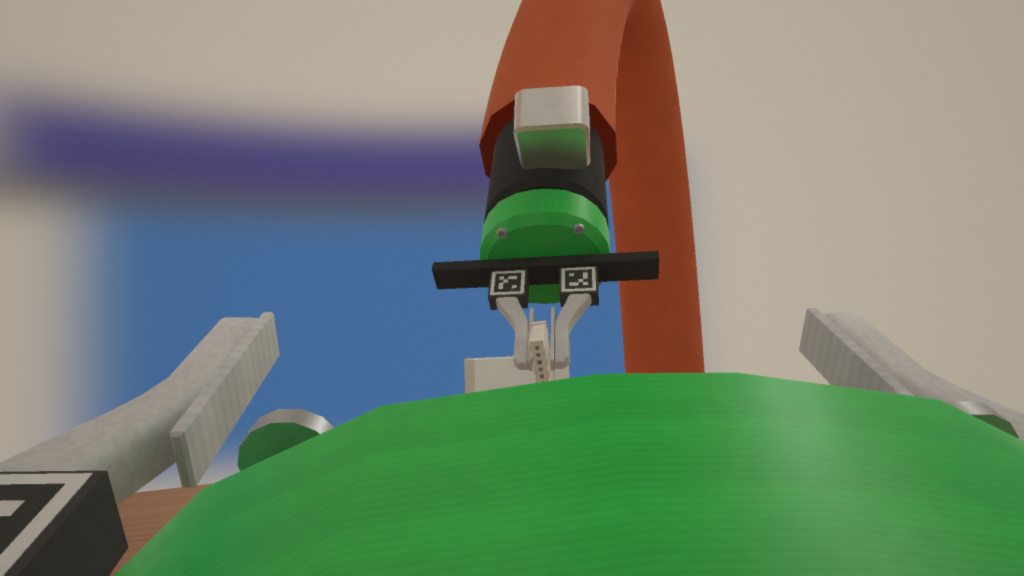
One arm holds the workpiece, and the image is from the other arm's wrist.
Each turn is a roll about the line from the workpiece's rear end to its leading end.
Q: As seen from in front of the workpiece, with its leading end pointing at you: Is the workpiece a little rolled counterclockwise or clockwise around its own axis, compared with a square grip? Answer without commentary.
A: counterclockwise
